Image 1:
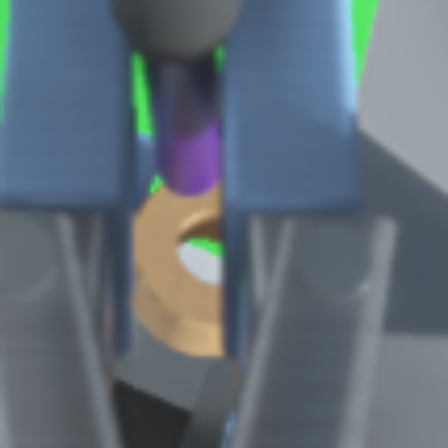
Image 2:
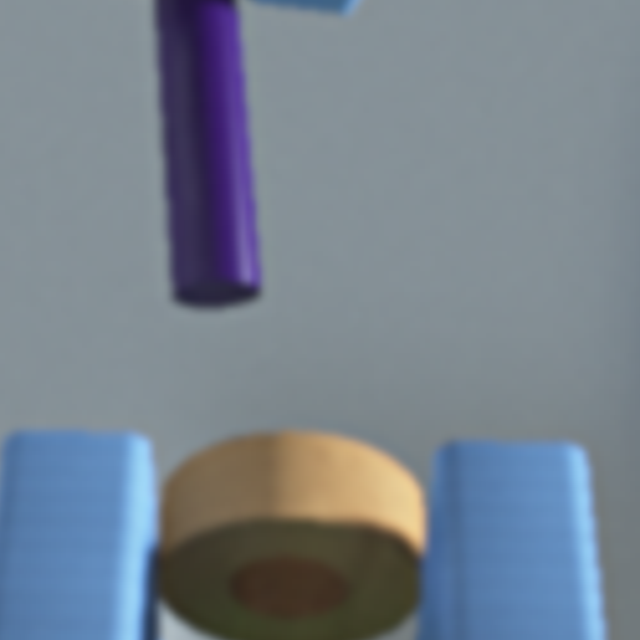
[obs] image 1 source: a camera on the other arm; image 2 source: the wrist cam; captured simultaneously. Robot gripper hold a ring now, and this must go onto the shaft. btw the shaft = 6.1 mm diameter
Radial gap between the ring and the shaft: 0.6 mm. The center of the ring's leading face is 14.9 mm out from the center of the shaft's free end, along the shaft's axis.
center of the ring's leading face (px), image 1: (214,246)
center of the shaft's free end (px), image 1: (188,163)
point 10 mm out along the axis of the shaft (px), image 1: (191,188)
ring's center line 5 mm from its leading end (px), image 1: (204,270)
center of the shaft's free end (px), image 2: (216,295)
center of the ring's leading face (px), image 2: (290,502)
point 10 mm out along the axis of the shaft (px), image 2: (227,442)
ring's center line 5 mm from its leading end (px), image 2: (289,573)
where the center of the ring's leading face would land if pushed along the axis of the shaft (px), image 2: (271,275)
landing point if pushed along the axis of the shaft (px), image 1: (213,213)

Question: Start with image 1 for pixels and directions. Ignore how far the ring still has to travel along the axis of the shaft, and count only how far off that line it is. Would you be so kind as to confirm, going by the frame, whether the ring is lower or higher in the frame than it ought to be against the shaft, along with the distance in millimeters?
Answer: Lower, 4.4 mm

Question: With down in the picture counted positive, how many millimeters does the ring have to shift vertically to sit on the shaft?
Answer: -4.4 mm

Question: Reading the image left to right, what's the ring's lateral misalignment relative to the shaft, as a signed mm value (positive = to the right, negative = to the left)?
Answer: +2.2 mm

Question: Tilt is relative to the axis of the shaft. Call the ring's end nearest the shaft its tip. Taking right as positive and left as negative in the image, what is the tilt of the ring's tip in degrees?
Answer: 12°

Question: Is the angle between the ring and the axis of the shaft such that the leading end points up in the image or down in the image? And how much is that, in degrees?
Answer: up, 16 degrees

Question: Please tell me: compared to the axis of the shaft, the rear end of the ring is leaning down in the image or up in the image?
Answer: down
